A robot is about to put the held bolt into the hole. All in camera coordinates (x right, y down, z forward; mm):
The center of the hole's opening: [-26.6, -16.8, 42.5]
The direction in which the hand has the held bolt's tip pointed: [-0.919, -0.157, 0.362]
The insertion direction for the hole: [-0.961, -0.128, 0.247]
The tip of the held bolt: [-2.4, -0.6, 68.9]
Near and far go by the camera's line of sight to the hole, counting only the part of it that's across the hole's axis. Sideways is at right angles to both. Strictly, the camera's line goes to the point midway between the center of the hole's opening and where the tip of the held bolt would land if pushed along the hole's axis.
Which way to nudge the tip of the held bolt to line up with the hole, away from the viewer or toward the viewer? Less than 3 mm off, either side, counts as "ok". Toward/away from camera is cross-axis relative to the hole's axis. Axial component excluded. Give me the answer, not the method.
toward
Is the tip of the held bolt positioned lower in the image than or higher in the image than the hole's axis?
lower
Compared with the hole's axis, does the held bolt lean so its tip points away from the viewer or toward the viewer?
away
